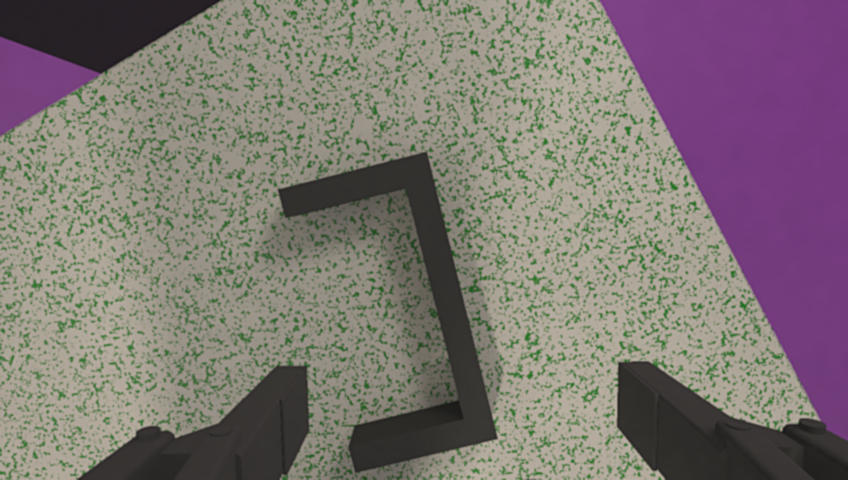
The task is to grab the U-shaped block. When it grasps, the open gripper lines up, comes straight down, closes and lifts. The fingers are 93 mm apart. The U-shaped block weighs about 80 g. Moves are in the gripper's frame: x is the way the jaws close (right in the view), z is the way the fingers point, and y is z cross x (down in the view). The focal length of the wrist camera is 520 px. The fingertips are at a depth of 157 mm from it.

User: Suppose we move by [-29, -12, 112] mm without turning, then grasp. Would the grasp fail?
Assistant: No.
